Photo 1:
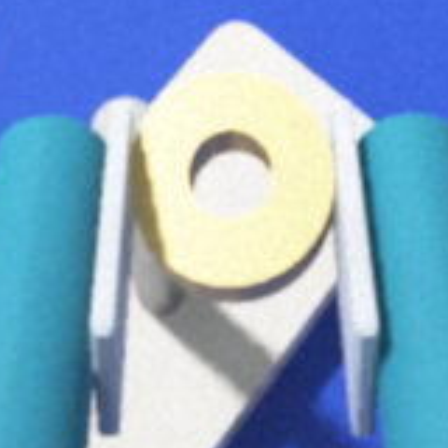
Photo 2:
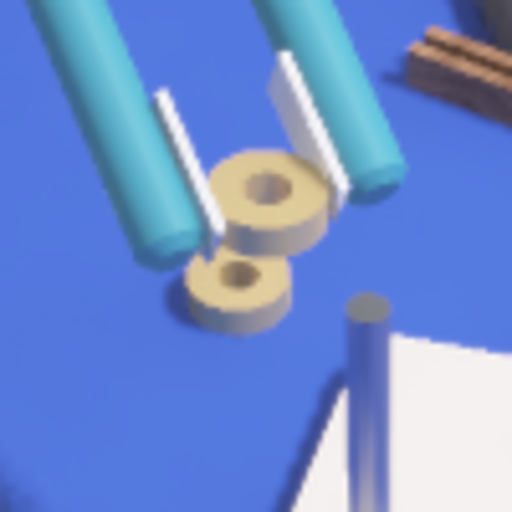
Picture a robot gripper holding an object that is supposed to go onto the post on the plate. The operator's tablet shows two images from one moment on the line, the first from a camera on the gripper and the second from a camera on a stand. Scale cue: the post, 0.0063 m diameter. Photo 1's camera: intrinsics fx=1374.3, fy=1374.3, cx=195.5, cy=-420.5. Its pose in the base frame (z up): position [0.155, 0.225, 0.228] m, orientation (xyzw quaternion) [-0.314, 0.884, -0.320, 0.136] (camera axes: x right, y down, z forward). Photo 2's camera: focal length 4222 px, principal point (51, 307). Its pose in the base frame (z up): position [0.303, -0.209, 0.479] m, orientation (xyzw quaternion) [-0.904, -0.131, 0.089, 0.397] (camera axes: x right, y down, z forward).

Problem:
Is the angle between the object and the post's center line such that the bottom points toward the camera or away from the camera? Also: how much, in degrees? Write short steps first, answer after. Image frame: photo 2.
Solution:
If it were straight, the object would be seen about 49° from end-on
It's seen about 50° from end-on
Its top leans 50 - 49 = 1° away from the camera, so its bottom points toward the camera
So: toward, 1 degree
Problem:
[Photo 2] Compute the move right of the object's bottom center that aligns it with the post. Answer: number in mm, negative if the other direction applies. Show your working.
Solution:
Bottom at (266, 221), post at (367, 308)
Gap along the axis ≈ 12.0 mm
Pushed straight on, it lands at (268, 288)
Its miss has a component of 99.0 px left
Scale that way ≈ 7.44 px/mm
Offset = 99.0 / 7.44 = 13.3 mm
So: 13.3
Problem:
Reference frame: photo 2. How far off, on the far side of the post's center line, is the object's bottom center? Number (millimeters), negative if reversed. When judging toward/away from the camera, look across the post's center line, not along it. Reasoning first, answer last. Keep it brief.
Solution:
Photo 2: bottom at (266, 221), post at (367, 308)
Photo 1: bottom at (234, 195), post at (124, 130)
Let g be the gap along the axis, d the offset away from photo 2's camera, and s the offset to the right in photo 2
s ≈ -13.3 mm
In photo 2 it looks 11.7 mm out along the axis: 0.74 g + 0.67 d + 0.01 s = 11.7
In photo 1 it looks -7.1 mm out along the axis: 0.33 g - 0.73 d + 0.59 s = -7.1
Solving: g = 12.0 mm, d = 4.4 mm
So: 4.4
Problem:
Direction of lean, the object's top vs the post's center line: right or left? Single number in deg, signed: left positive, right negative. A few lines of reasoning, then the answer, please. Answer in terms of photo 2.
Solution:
Bottom at (266, 221)
10 mm back along its center line: (267, 162)
If it were straight, that would be at (264, 164)
The difference has a component of 3.1 px right
At about 7.6 px/mm, that's 3.1 / 7.6 = 0.4 mm
Its top leans asin(0.4 / 10) = 2° that way, so its bottom points left
So: -2
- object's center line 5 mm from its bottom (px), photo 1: (230, 175)
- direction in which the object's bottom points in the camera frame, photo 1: [0.08, 0.65, 0.76]
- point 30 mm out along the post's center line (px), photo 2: (366, 136)
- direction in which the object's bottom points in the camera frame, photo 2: [0.02, 0.76, 0.65]
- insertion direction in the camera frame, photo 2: [0.06, 0.74, 0.67]
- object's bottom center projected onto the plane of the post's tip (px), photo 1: (237, 236)
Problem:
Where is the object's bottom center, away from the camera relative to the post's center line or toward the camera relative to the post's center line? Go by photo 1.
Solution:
toward
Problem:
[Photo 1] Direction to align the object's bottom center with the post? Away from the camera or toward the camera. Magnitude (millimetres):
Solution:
away, 11.0 mm
